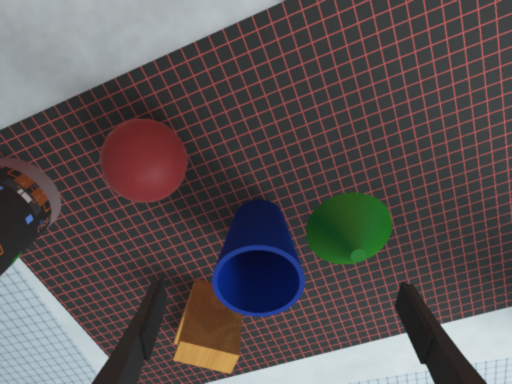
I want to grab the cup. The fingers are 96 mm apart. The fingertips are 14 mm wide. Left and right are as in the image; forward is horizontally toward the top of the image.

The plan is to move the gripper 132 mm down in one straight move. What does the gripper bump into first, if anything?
Nothing

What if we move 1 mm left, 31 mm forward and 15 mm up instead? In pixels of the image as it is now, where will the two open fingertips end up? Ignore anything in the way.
(141, 253) and (428, 257)

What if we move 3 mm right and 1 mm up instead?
(172, 292) and (405, 295)
